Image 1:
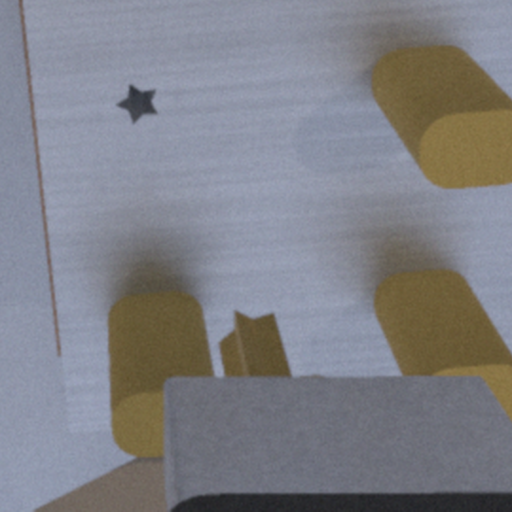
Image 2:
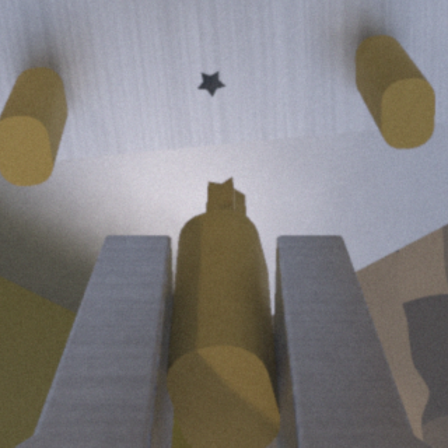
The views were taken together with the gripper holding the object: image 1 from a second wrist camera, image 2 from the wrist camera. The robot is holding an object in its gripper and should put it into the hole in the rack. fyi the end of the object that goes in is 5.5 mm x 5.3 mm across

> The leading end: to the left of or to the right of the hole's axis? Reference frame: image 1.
right
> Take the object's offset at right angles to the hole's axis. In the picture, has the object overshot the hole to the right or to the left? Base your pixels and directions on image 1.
It has overshot to the right.
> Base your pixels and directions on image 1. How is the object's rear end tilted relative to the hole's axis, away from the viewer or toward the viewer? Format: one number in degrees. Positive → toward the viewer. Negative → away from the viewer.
+4
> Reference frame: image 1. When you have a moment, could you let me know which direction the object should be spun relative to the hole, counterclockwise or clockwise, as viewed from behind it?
Clockwise
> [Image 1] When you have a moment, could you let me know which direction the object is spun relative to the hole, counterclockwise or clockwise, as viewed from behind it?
Counterclockwise
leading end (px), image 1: [250, 334]
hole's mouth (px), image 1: [138, 103]
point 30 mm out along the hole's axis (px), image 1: [151, 209]
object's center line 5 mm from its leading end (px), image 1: [258, 366]
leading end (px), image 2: [224, 192]
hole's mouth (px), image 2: [211, 83]
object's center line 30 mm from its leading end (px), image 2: [224, 351]
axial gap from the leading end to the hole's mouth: 54.4 mm
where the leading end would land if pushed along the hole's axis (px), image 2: [207, 49]
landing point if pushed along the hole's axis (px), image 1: [192, 97]
